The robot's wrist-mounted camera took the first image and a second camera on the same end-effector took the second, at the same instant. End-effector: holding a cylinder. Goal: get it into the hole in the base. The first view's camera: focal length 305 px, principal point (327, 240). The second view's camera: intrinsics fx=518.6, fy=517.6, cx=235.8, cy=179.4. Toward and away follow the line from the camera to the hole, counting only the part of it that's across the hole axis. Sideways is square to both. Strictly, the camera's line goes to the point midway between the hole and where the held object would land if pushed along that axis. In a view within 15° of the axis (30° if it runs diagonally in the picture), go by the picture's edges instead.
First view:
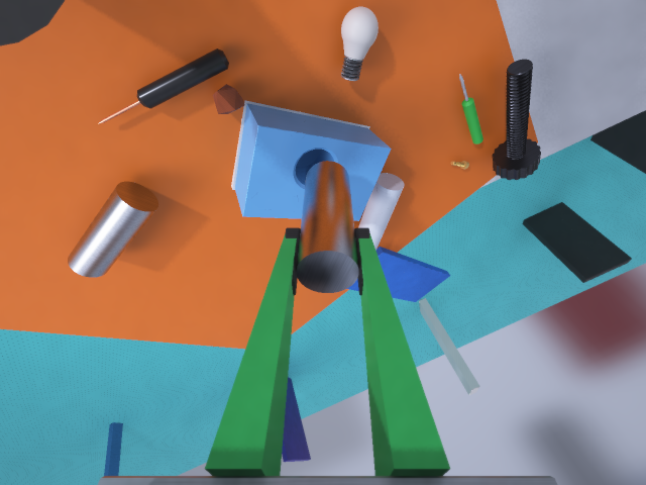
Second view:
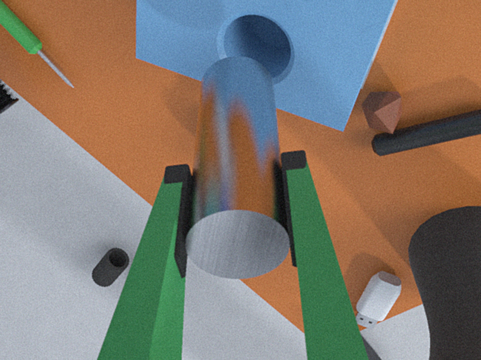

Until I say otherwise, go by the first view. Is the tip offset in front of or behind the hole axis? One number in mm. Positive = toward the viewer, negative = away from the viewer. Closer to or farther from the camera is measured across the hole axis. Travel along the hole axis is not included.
4
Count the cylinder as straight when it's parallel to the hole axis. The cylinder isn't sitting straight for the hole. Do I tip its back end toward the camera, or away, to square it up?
Away
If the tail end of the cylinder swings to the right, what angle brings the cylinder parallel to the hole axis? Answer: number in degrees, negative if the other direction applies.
17
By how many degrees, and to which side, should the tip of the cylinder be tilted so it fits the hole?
17° to the left
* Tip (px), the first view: (327, 180)
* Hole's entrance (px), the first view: (316, 170)
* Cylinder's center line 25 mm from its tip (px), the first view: (327, 205)
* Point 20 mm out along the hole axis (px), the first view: (327, 186)
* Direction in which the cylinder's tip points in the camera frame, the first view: [0.00, -0.66, 0.75]
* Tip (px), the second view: (237, 89)
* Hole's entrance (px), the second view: (254, 51)
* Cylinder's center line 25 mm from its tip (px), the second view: (237, 131)
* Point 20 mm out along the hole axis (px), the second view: (236, 78)
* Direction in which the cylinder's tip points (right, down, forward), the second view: [0.00, -0.66, 0.75]
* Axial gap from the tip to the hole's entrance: 21 mm
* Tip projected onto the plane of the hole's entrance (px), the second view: (256, 60)
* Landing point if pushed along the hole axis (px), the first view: (316, 164)
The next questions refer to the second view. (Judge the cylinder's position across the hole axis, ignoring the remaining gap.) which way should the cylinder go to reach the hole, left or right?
left
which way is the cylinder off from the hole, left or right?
right
